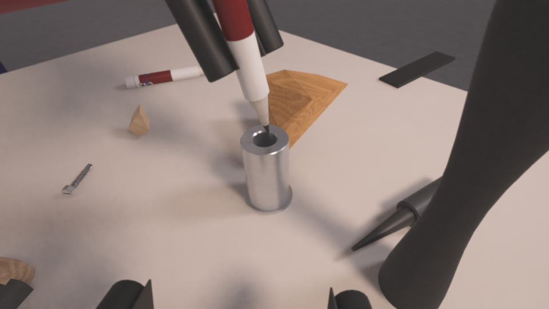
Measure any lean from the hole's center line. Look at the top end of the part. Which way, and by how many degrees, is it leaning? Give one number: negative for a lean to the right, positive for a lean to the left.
+10°
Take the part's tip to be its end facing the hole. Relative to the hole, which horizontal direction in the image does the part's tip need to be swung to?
Left
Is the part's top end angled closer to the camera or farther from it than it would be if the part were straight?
It's angled closer to the camera.
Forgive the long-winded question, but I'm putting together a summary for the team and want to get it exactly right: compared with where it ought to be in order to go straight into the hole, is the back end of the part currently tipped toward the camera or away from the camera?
Toward
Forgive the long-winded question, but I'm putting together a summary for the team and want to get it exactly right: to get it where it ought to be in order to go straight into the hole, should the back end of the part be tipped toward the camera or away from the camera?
Away
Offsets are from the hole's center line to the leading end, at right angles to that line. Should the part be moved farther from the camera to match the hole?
Yes
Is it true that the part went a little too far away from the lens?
No
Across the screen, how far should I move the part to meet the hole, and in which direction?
2.1 mm to the left
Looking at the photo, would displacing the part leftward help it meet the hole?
Yes
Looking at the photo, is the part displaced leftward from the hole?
No
